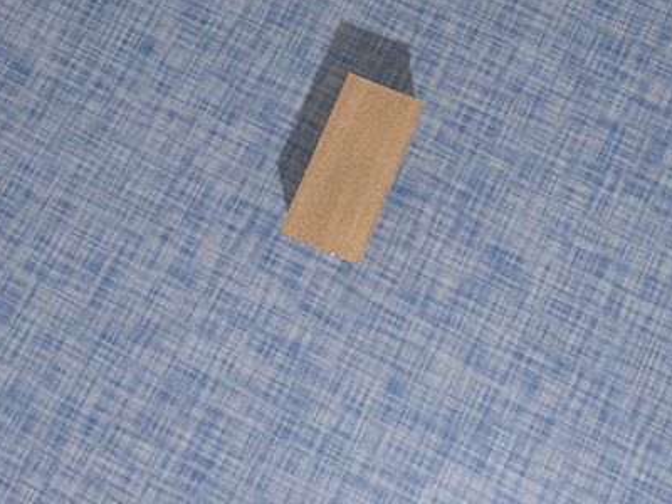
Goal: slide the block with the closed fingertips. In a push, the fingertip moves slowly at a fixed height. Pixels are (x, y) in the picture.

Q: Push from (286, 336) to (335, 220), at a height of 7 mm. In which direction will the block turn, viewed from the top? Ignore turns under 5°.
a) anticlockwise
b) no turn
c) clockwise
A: b
